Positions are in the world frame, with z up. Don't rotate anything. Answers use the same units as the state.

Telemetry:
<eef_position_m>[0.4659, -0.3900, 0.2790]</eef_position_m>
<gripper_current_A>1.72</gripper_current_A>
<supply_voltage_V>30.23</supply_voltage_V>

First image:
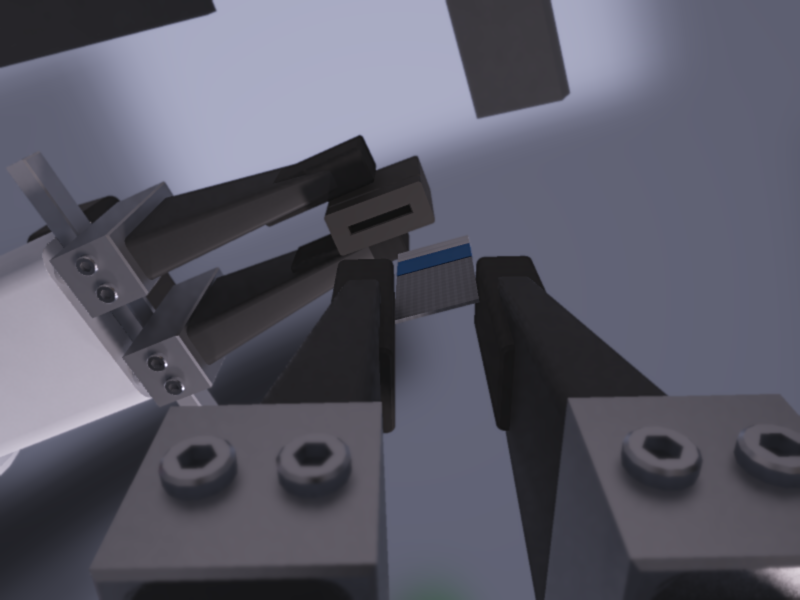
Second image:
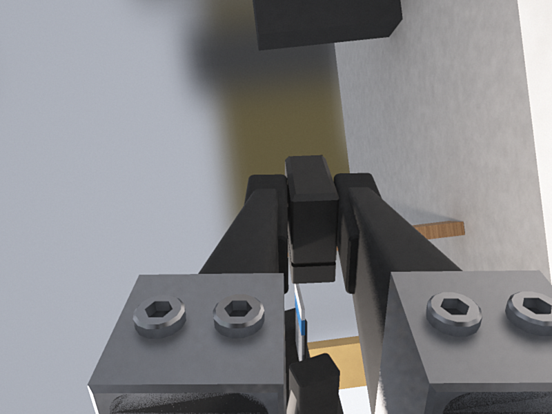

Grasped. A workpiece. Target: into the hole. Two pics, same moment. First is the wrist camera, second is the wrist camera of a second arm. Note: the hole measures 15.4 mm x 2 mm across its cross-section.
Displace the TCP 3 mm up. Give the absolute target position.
[0.4659, -0.3900, 0.2820]
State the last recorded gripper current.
1.72 A
